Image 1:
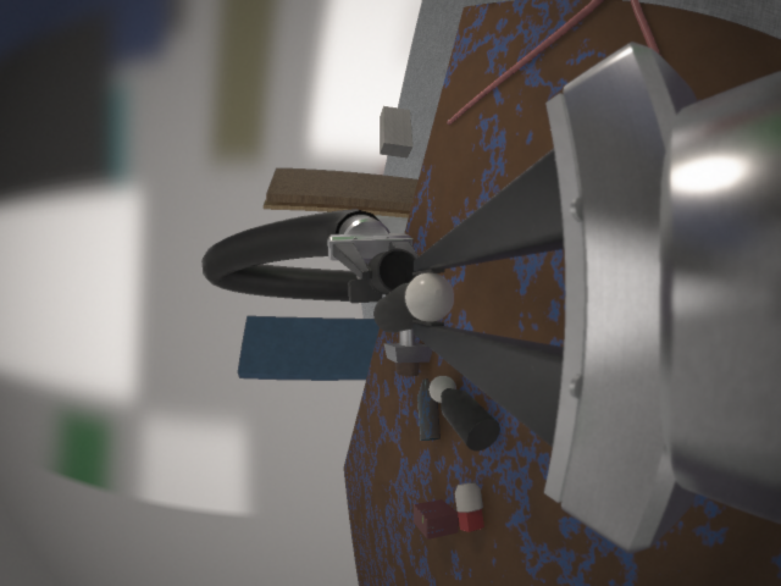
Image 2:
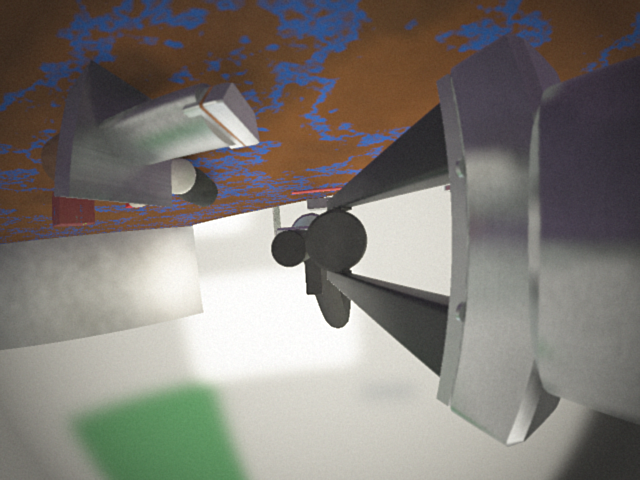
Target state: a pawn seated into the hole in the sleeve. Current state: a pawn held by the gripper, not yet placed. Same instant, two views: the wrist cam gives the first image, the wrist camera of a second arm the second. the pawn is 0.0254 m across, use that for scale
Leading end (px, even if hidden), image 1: (391, 314)
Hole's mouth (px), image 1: (398, 270)
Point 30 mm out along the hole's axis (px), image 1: (413, 266)
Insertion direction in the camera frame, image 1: [-0.28, 0.01, 0.96]
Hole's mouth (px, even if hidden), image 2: (332, 237)
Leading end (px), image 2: (288, 249)
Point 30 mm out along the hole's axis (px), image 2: (330, 234)
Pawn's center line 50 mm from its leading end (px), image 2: (303, 244)

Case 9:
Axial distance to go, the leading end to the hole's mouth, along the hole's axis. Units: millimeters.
Hard to tell from this far: probably 0 to 18 mm. A closer look would settle it.
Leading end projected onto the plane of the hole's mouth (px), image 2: (287, 249)
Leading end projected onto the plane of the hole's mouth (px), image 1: (389, 313)

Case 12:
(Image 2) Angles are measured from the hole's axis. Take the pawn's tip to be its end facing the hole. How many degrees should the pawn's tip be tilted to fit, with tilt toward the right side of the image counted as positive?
9°

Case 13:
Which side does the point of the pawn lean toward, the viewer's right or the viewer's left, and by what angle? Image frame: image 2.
The viewer's left, 9°

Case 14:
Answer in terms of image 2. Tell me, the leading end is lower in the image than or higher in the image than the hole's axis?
Lower

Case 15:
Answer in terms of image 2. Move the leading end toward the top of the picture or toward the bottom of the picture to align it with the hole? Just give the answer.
Up

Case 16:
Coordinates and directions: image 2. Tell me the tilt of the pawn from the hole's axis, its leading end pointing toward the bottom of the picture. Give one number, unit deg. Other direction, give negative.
-1

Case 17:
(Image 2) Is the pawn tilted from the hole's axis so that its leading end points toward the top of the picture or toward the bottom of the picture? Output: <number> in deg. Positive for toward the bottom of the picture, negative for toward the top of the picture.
-1

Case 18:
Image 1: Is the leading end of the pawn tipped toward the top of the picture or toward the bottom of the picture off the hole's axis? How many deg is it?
Down, 9°

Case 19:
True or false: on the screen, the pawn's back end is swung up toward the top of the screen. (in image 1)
True
